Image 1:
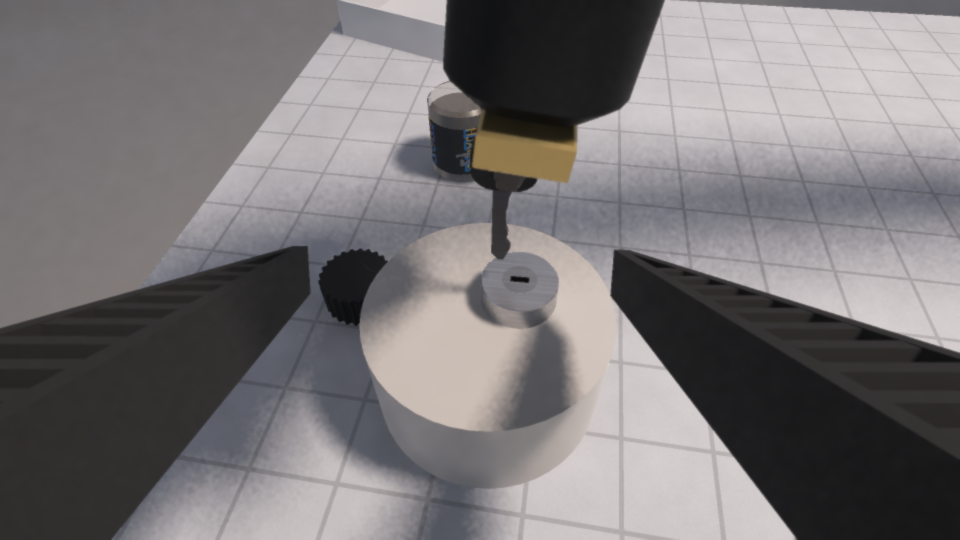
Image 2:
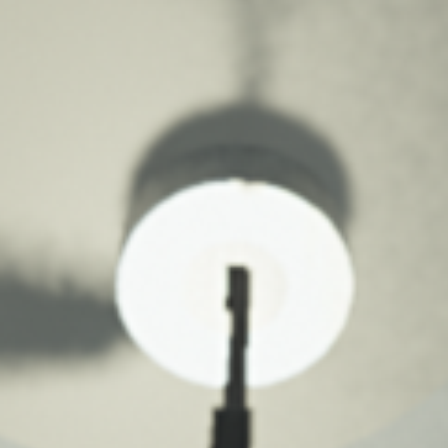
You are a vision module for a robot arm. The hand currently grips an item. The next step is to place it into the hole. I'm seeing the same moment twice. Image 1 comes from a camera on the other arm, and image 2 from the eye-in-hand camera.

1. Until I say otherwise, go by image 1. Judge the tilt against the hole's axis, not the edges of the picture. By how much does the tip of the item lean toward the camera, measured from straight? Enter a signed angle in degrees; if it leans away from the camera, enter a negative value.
-3°
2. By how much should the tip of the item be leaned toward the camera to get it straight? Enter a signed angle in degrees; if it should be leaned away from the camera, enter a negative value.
3°
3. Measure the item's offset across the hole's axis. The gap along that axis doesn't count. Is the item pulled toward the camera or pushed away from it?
pushed
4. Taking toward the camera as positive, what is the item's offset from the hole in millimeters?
-0.9 mm
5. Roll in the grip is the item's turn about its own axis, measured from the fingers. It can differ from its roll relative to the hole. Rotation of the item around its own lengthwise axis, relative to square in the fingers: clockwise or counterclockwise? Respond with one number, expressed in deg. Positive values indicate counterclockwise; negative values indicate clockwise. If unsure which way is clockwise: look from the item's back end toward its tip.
0
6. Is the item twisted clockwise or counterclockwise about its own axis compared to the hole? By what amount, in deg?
0°
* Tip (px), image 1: [500, 256]
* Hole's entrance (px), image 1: [519, 279]
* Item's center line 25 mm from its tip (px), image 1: [503, 203]
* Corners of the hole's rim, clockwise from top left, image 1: [510, 275], [529, 277], [529, 283], [510, 281]
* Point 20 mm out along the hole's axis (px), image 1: [522, 238]
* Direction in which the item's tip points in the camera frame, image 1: [0.00, 0.62, 0.79]
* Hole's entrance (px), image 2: [234, 288]
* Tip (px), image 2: [243, 279]
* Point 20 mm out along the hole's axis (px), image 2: [237, 387]
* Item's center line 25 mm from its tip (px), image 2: [234, 421]
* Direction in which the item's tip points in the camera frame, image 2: [0.10, -0.41, 0.91]
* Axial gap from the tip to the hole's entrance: 10.2 mm
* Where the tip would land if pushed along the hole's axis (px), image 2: [241, 234]
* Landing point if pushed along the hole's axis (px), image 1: [500, 276]
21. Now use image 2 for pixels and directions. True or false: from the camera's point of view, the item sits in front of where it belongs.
True
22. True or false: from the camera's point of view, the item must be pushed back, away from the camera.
True
